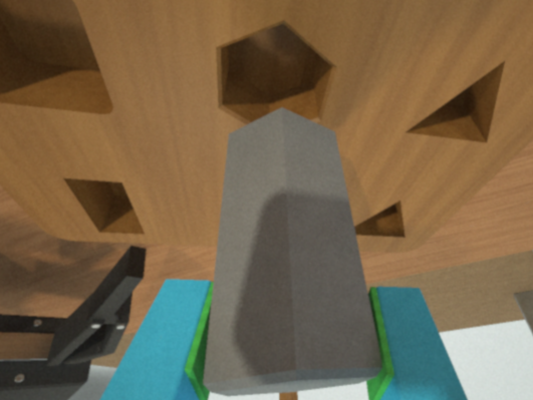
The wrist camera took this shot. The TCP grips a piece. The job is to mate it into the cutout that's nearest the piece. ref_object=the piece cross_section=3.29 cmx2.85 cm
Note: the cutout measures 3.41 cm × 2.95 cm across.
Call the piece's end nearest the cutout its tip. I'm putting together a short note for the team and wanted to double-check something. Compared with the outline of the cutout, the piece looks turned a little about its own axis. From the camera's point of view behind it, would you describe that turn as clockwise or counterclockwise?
Counterclockwise
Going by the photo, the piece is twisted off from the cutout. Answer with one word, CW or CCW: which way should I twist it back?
CW
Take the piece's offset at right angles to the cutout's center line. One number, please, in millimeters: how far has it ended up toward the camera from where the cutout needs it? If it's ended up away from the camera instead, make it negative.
-12.6 mm
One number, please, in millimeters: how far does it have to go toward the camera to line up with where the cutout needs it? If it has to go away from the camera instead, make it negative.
+12.6 mm
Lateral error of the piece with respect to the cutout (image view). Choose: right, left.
Right
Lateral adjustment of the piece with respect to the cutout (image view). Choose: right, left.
Left
